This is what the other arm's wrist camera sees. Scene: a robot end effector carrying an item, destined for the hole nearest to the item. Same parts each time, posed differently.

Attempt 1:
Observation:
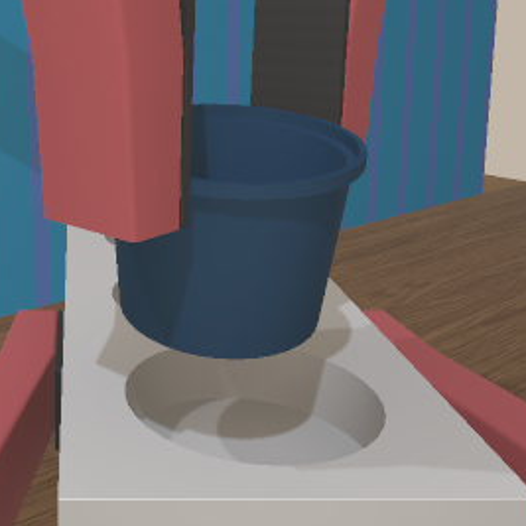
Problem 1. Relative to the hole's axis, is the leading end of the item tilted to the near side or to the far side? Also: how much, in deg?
far side, 8°
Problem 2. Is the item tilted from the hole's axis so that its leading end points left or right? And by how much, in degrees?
left, 2°
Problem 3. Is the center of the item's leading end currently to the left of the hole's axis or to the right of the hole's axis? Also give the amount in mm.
left, 5.7 mm
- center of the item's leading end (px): (217, 304)
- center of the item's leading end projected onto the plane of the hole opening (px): (214, 379)
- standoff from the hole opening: 12.9 mm

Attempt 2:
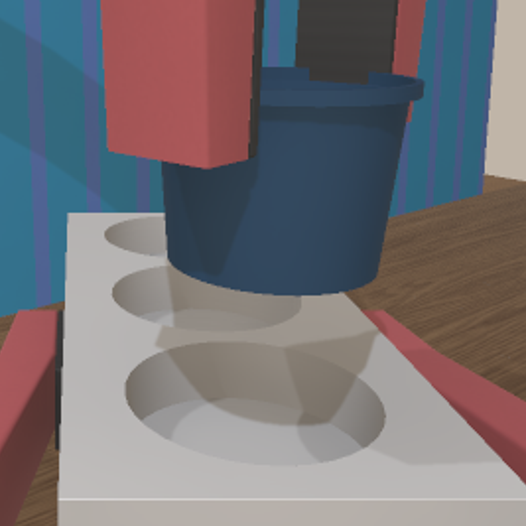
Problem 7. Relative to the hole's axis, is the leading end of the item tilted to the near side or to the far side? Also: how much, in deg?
0°
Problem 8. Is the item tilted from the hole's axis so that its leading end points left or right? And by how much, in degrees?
0°
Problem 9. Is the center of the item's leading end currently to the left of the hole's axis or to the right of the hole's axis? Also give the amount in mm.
right, 1.8 mm
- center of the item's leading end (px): (269, 259)
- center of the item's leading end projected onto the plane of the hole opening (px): (262, 390)
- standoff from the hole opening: 21.6 mm

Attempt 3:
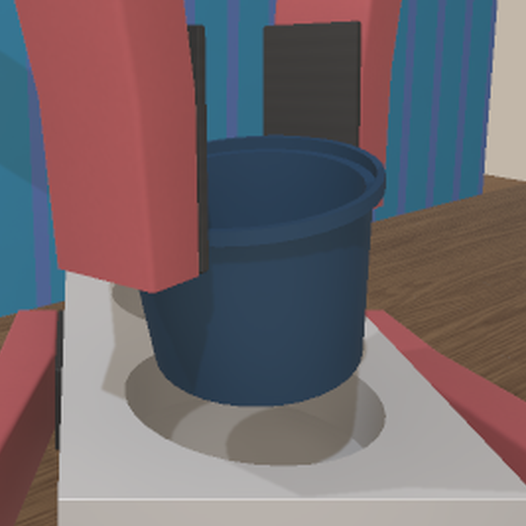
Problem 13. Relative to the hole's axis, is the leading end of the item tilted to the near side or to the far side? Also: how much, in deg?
far side, 8°
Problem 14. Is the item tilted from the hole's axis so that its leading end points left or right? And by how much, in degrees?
right, 7°
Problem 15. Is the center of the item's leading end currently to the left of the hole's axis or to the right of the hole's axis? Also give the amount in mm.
right, 0.4 mm
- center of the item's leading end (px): (255, 345)
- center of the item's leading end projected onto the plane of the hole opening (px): (253, 395)
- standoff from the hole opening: 8.3 mm

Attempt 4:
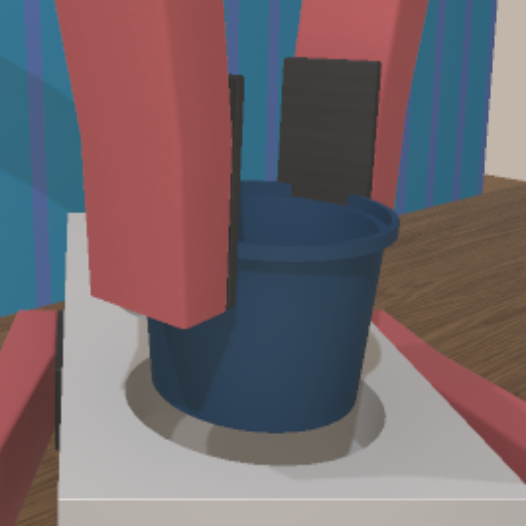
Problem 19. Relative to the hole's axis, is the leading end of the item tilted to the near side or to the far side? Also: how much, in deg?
0°
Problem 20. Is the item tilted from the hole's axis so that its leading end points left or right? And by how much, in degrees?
0°
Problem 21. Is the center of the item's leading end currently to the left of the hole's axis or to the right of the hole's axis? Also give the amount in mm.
0.0 mm
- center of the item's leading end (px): (251, 380)
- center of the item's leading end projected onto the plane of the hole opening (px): (250, 393)
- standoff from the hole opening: 2.3 mm

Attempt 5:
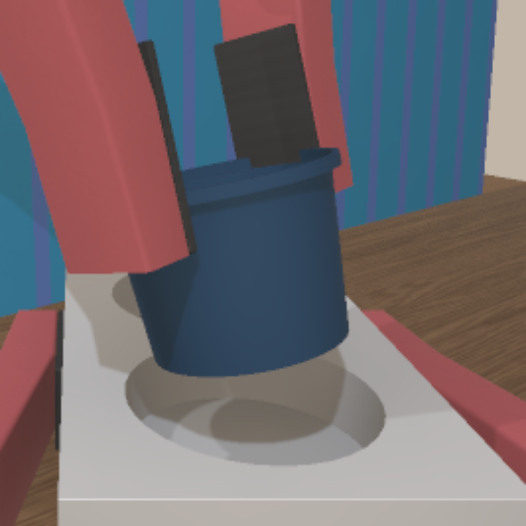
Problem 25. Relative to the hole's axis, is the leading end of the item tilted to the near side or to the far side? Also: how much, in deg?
near side, 6°
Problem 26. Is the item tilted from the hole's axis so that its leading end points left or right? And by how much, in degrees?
right, 14°
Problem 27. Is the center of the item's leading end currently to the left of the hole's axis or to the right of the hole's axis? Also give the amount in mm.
left, 0.6 mm
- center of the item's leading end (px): (249, 341)
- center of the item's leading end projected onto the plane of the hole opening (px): (247, 378)
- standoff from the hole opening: 6.5 mm
